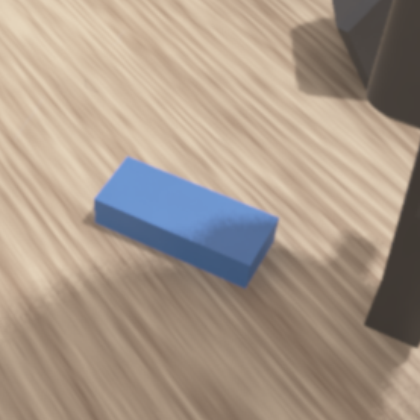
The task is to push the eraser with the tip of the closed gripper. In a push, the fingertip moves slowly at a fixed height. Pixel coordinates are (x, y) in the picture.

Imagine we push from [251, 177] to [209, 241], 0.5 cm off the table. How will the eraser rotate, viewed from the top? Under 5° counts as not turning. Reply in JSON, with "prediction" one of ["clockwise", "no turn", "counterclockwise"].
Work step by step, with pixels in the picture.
In the picture, it goes mostly down.
The center of mass is at [184, 220].
The push's line passes right of the center of mass.
Pushing down, right of the center of mass, turns it clockwise.
Answer: {"prediction": "clockwise"}
